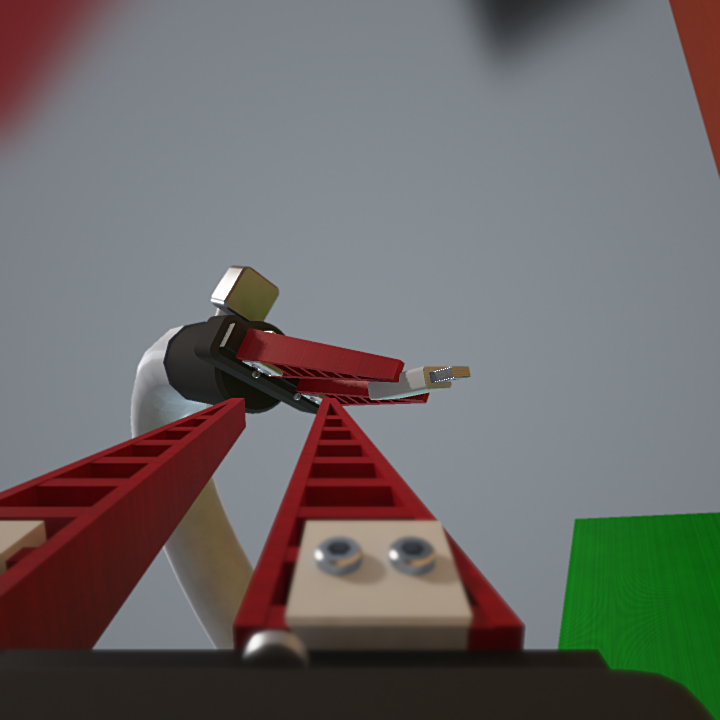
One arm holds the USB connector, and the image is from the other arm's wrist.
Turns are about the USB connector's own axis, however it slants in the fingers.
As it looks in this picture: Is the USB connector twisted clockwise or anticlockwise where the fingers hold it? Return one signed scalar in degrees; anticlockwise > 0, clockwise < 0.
25
